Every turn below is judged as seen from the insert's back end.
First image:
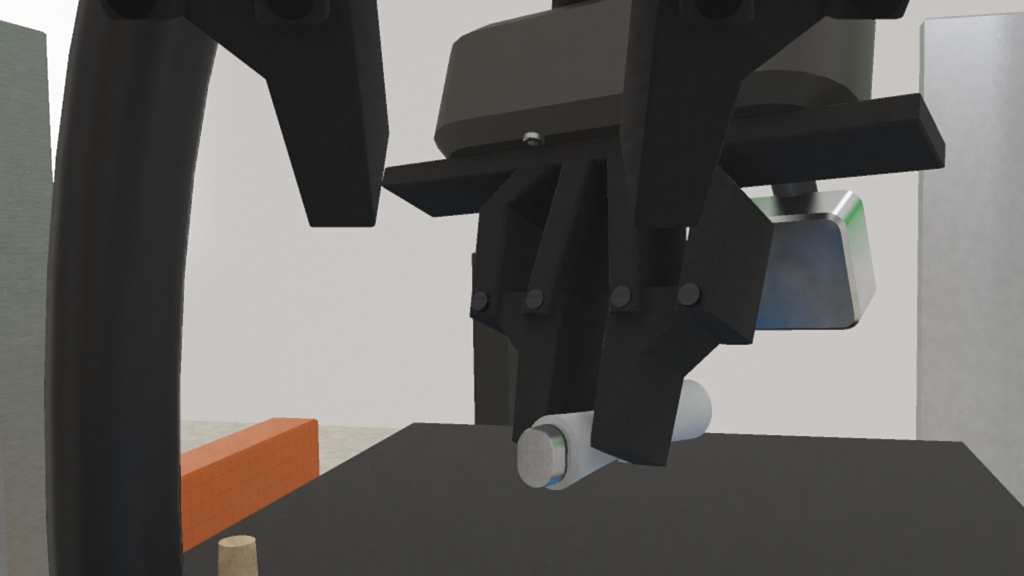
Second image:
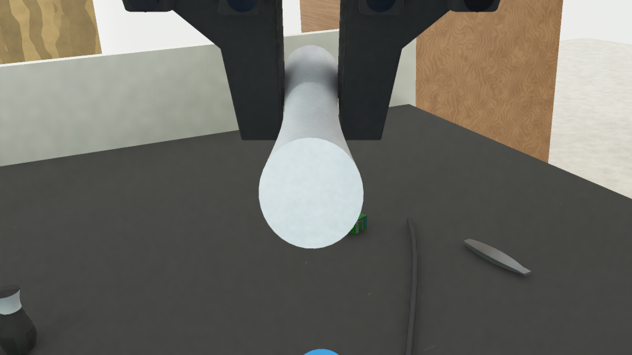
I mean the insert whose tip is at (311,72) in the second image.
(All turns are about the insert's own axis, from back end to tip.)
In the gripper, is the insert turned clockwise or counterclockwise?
counterclockwise
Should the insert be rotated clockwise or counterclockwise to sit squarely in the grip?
clockwise
